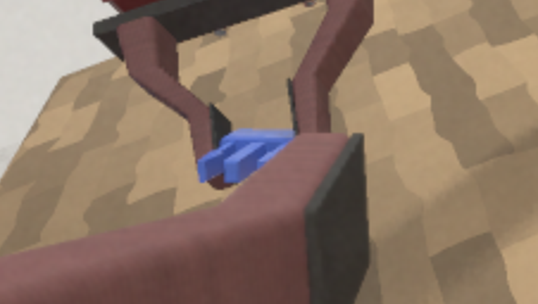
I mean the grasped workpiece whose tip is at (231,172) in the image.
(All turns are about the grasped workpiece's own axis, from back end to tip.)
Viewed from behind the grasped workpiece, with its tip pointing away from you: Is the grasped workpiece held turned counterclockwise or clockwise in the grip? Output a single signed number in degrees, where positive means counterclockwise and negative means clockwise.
+18.9
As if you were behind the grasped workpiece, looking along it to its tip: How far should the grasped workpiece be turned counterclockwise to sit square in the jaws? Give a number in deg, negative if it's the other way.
-18.9
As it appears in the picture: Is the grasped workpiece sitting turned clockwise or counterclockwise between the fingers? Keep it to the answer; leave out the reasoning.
clockwise
